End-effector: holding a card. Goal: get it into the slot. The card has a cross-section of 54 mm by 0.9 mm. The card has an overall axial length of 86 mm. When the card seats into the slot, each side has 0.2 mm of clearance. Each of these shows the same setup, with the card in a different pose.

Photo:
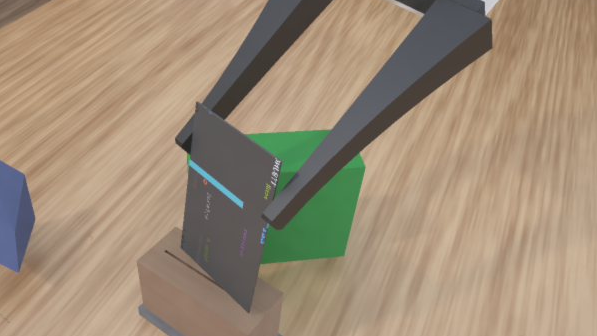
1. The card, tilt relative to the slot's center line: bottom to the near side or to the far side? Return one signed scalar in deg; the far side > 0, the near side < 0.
-9
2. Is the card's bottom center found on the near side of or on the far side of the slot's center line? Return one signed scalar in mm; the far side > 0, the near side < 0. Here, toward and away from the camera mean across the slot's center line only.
-2.4
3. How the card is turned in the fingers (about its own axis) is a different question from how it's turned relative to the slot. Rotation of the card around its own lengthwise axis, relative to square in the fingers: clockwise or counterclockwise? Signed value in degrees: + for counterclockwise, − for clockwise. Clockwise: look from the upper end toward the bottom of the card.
0
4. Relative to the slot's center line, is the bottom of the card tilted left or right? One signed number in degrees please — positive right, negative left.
-7
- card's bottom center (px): [213, 278]
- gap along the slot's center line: 1.5 mm

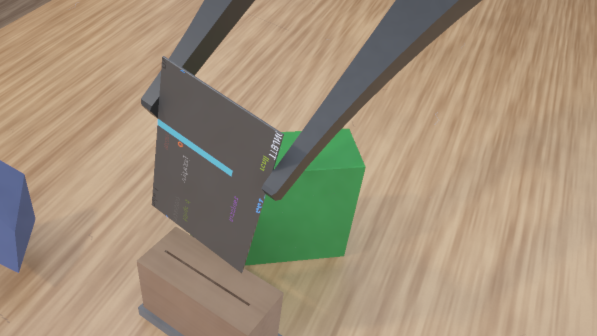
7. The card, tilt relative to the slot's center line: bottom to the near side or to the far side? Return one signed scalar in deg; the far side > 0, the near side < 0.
5
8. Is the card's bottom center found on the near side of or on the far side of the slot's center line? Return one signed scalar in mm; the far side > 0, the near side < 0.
-2.5
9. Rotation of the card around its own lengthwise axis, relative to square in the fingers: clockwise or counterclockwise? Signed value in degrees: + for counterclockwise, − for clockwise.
0
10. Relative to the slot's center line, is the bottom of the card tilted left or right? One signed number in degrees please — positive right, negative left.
-7
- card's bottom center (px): [195, 237]
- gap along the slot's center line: 33.3 mm

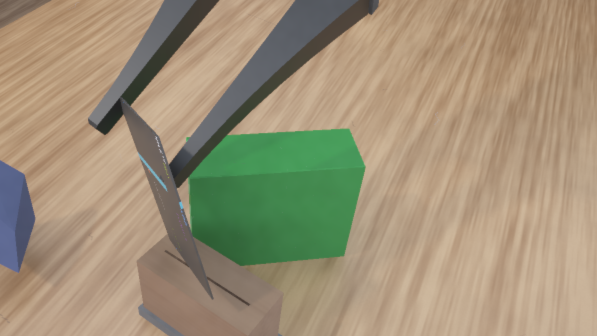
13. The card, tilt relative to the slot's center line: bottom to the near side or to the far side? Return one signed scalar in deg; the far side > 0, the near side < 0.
-11
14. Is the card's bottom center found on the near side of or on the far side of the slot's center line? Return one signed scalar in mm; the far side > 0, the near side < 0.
-0.1
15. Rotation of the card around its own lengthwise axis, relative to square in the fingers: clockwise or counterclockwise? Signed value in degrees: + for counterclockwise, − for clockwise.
-24
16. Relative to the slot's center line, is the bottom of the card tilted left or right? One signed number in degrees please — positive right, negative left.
13
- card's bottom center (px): [190, 267]
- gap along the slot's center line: 8.6 mm

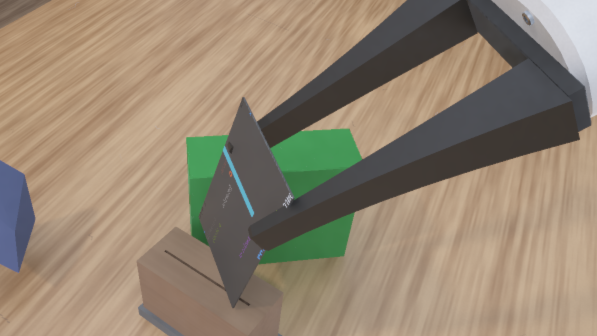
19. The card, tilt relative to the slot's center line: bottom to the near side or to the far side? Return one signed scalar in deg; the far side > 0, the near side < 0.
6
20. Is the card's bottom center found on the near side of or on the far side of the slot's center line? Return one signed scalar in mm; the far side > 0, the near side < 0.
5.4
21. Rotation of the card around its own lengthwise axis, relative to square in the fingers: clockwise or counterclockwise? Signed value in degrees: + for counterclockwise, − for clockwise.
12
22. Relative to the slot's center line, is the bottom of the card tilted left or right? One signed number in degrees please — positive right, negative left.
-14
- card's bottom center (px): [215, 260]
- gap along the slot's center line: 6.3 mm

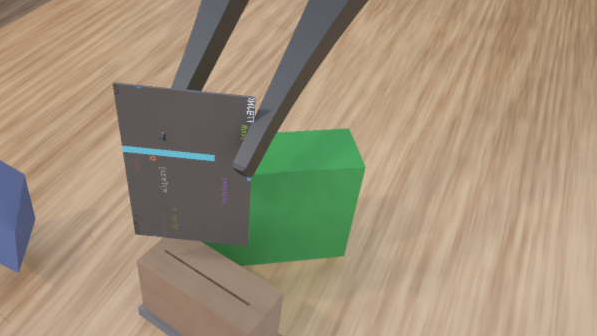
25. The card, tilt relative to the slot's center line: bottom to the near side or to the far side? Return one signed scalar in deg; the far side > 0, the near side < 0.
0
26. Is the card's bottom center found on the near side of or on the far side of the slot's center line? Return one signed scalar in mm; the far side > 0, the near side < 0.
5.4
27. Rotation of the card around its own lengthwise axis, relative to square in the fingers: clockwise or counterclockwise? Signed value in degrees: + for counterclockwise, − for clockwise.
22
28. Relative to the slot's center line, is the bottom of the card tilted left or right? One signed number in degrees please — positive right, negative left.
0
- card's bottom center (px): [191, 240]
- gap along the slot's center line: 22.6 mm
